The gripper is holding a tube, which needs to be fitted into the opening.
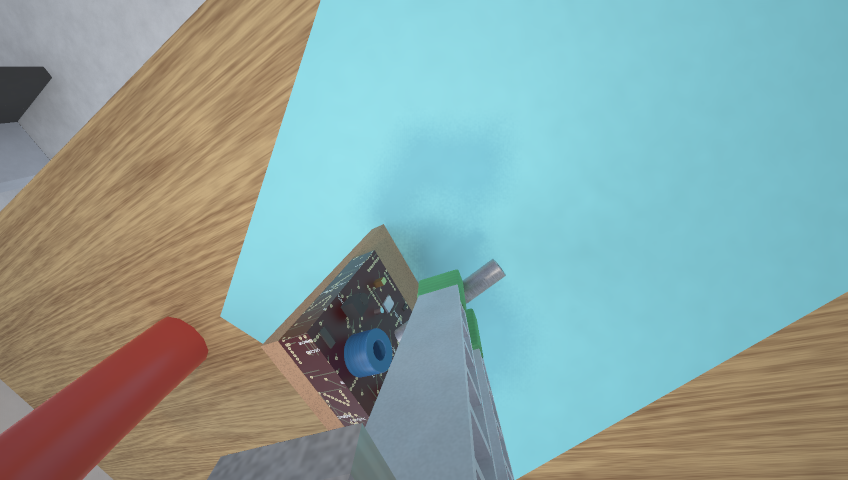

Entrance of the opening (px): (380, 349)
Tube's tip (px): (401, 338)
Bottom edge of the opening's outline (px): (381, 360)
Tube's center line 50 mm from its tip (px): (481, 279)
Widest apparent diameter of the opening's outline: 21 px
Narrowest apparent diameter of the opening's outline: 12 px
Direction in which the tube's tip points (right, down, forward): [-0.78, 0.61, 0.17]
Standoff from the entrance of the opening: 15.6 mm
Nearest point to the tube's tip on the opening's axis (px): (404, 343)
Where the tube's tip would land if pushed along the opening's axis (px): (376, 344)
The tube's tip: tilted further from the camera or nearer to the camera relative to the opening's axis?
Nearer
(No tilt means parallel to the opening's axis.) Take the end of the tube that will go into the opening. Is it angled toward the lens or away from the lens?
Toward the lens
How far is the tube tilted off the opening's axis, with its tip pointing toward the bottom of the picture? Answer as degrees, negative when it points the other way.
20
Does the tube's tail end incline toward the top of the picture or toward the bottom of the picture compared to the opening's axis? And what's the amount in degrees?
Up, 20 degrees
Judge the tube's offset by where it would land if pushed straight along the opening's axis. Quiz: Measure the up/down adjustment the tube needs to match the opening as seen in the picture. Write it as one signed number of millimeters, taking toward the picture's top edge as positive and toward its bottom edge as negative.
-3.0 mm
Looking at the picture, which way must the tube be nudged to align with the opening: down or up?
Down
